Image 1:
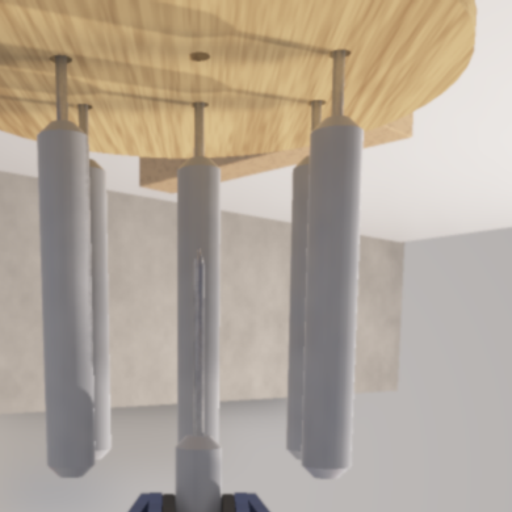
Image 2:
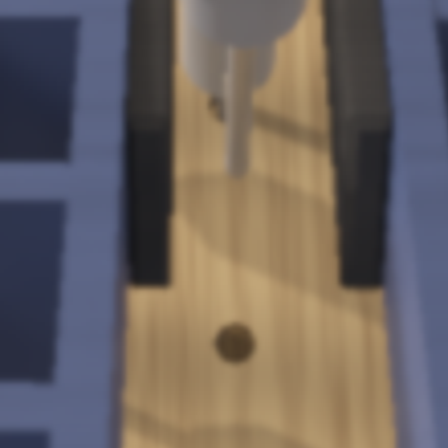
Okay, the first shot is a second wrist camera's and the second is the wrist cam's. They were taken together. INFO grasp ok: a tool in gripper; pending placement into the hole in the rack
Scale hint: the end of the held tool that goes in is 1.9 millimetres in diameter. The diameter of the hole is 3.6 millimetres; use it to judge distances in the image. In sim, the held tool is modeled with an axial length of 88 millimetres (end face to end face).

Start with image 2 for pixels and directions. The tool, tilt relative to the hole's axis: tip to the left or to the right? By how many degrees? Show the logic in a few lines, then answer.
Tip at [236, 178]
20 mm back along its center line: [240, 73]
If it were straight, that would be at [240, 73]
The difference has a component of 0.0 px to the left
At about 14.76 px/mm, that's 0.0 / 14.76 = 0.0 mm
Its back end leans asin(0.0 / 20) = 0° that way
Answer: 0°

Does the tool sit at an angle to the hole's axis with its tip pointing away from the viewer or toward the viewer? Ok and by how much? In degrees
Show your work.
If it were straight, the tool would be seen about 21° from end-on
It's seen about 21° from end-on
Its back end leans 21 - 21 = 0°
Answer: 0°

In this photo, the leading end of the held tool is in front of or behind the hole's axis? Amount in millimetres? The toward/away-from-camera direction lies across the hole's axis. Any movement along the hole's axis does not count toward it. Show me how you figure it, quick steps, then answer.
Image 2: tip at [236, 178], hole at [235, 343]
Image 1: tip at [199, 247], hole at [198, 56]
Let g be the gap along the axis, d the offset away from image 2's camera, and s the offset to the right in image 2
s ≈ -0.4 mm
In image 2 it looks 11.9 mm out along the axis: 0.28 g + 0.96 d = 11.9
In image 1 it looks 27.6 mm out along the axis: 0.93 g + 0.36 d - 0.02 s = 27.6
Solving: g = 28.0 mm, d = 4.2 mm
Answer: behind, 4.2 mm
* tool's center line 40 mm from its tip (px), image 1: [198, 483]
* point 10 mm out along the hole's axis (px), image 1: [198, 125]
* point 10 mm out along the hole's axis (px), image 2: [236, 307]
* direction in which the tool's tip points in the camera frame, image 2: [0.01, 0.53, 0.85]
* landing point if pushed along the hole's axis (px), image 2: [232, 294]
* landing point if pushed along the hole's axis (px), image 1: [199, 67]
